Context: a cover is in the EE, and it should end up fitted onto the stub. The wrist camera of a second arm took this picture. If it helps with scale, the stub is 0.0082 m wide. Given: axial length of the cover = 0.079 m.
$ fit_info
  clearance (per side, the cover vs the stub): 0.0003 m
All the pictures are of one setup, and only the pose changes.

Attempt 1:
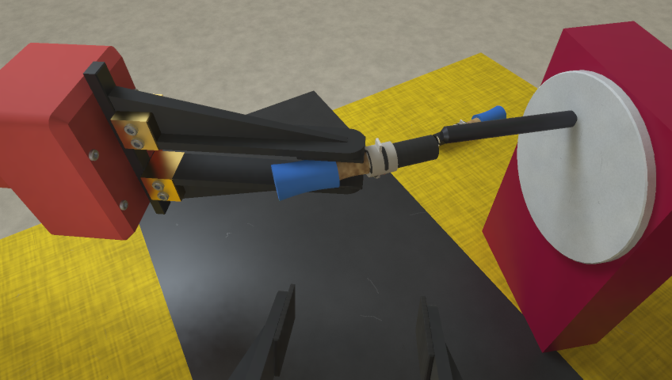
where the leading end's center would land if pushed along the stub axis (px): (437, 146)
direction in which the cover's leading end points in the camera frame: [0.96, -0.23, 0.16]
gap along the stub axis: 1.8 mm

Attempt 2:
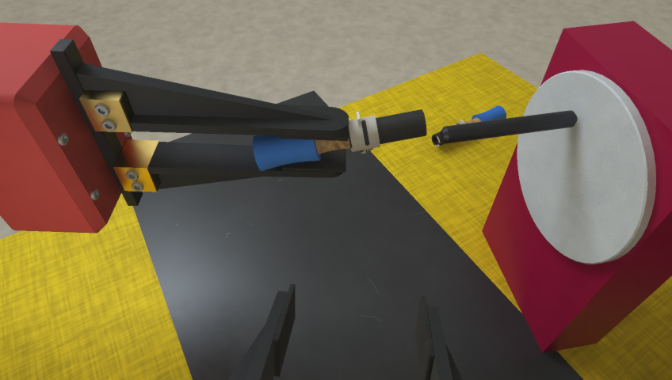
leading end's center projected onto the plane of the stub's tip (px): (443, 120)
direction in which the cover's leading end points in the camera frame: [0.98, -0.17, -0.10]
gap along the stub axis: 9.0 mm

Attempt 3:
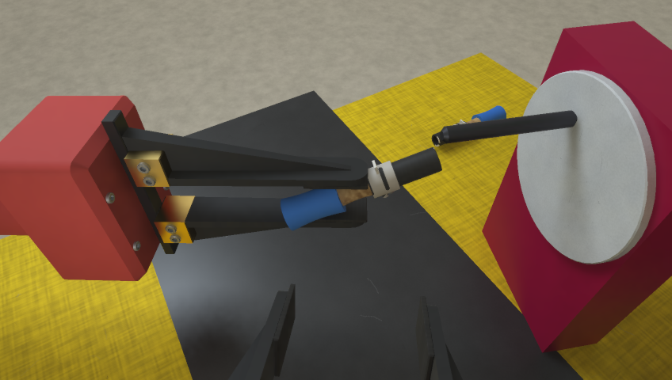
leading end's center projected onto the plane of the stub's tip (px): (441, 158)
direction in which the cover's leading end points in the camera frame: [0.93, -0.35, -0.13]
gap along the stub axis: 2.0 mm

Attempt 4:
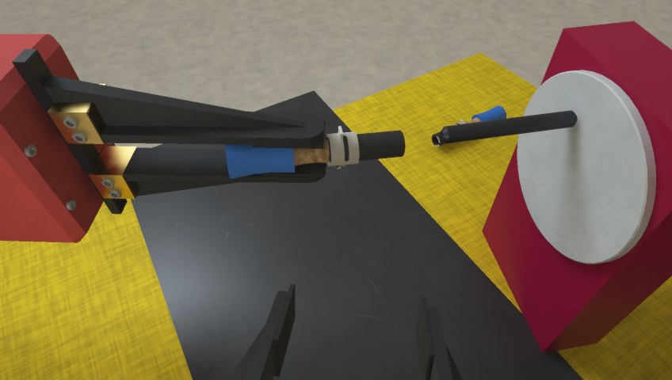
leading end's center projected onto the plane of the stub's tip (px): (442, 138)
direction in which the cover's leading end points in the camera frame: [0.99, -0.10, 0.13]
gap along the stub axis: 19.9 mm
